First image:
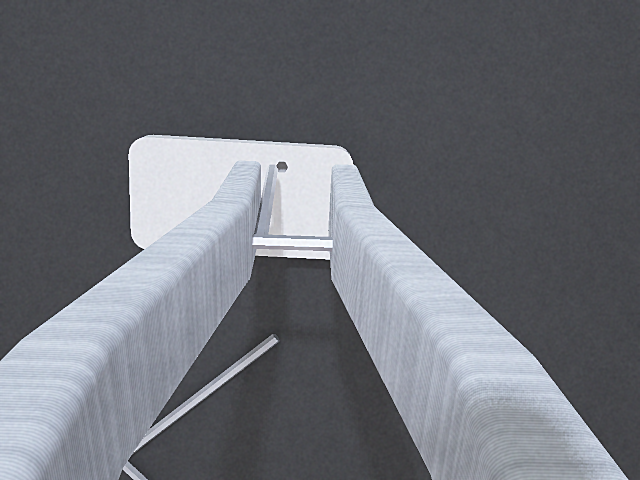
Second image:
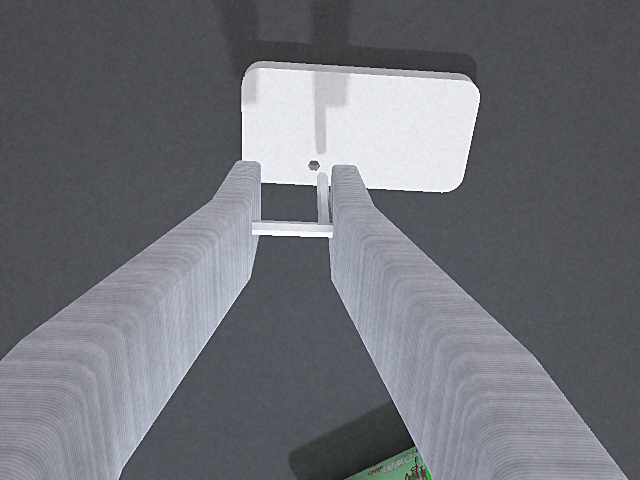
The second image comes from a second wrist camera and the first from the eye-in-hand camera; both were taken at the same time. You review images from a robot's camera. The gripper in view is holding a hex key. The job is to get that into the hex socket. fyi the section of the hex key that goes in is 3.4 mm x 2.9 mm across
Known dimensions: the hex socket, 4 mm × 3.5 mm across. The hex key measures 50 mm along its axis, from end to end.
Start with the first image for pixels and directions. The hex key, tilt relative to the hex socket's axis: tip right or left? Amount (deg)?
0°
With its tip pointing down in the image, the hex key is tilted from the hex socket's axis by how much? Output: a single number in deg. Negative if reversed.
-11
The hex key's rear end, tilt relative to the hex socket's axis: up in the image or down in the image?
down
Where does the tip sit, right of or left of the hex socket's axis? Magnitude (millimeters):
2.6 mm left
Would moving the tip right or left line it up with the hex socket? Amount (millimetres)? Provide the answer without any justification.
2.6 mm right
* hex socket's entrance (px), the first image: (281, 167)
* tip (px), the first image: (272, 168)
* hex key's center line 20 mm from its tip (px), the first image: (268, 194)
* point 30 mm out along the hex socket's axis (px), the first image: (277, 184)
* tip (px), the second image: (322, 176)
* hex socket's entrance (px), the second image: (313, 165)
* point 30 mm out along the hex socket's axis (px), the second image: (313, 211)
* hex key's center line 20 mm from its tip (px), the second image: (323, 195)
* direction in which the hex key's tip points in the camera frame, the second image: [-0.01, -0.35, 0.93]
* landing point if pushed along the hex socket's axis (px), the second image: (322, 167)
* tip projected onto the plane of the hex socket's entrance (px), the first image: (273, 165)
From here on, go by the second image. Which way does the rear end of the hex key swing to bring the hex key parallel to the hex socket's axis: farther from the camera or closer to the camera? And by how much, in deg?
11° farther
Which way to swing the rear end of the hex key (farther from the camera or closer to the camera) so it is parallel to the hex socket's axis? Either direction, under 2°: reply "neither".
farther
